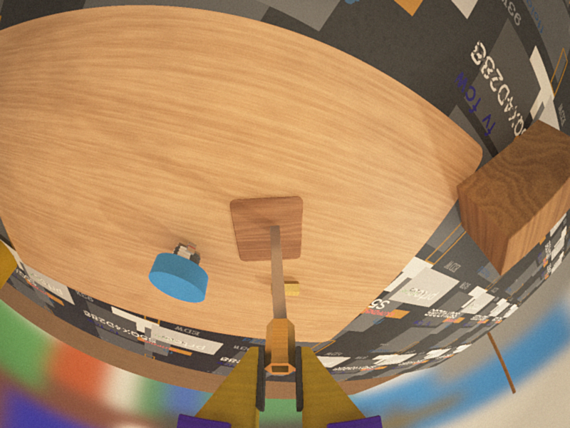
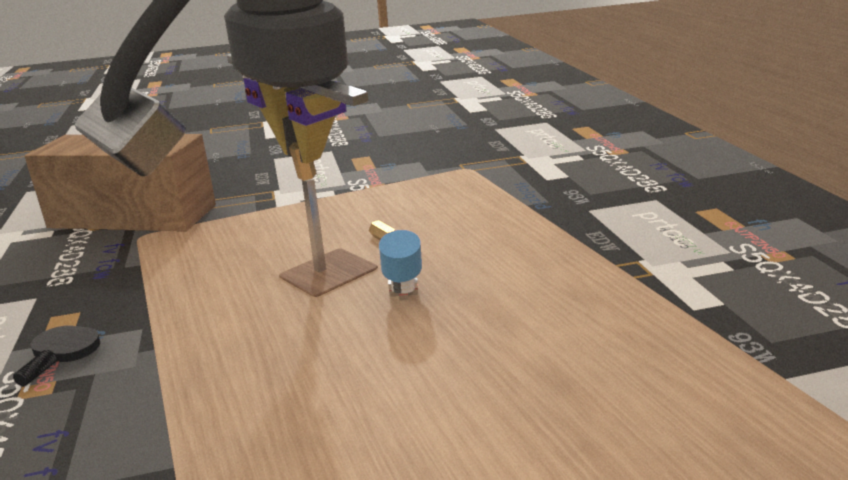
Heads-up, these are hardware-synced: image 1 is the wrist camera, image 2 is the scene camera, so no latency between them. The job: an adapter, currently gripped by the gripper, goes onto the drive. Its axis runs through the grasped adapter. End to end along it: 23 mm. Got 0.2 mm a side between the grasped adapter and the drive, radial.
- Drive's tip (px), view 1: [280, 321]
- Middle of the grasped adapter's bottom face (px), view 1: [280, 325]
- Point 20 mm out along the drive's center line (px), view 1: [283, 360]
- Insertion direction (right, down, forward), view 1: [-0.07, -0.59, 0.81]
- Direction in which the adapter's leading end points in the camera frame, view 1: [0.00, -0.44, 0.90]
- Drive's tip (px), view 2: [307, 179]
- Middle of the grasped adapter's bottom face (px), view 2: [307, 176]
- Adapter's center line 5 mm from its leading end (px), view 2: [305, 169]
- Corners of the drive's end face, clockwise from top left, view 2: [301, 179], [309, 176], [314, 178], [306, 181]
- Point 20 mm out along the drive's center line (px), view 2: [303, 150]
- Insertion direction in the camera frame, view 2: [0.06, 0.90, 0.43]
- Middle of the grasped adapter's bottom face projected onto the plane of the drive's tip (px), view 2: [307, 179]
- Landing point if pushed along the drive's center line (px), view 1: [280, 321]
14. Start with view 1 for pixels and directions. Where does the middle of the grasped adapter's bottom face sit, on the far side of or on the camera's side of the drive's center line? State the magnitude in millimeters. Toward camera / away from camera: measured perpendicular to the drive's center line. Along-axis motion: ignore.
Camera's side, 0.1 mm
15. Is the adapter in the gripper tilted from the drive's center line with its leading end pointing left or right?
Right
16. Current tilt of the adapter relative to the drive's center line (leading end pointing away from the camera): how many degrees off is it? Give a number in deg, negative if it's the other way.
10.2
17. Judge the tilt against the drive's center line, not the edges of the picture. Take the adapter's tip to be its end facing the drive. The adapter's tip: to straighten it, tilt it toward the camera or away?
Toward, by 10.2°.
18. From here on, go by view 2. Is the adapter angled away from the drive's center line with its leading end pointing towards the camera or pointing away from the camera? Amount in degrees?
Away, 8.5°
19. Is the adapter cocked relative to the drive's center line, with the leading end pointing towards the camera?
No
